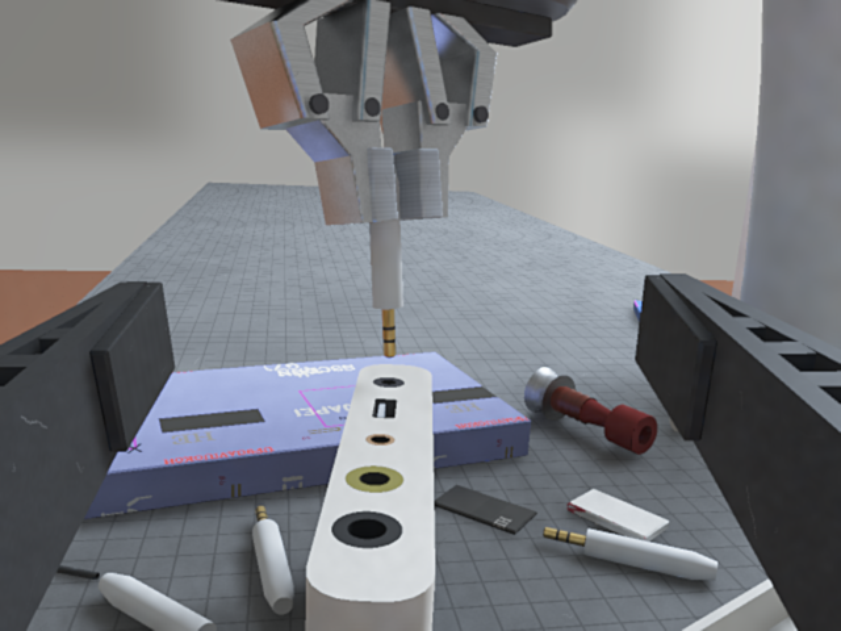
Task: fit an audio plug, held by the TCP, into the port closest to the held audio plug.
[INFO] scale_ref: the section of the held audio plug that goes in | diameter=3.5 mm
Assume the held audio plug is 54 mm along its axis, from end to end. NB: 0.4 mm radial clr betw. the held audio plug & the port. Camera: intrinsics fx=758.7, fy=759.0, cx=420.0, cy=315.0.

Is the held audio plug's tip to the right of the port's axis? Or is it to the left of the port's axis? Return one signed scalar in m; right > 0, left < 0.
0.0000

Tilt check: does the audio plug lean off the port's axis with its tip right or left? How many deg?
5° right

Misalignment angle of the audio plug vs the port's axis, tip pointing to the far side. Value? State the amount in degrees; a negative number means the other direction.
-3
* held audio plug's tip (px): (389, 356)
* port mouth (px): (388, 382)
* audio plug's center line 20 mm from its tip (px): (387, 284)
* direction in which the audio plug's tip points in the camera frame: [0.03, 0.98, 0.20]

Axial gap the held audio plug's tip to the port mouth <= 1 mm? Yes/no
no
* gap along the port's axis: 0.0073 m
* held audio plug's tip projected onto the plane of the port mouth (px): (388, 382)
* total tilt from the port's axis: 6°
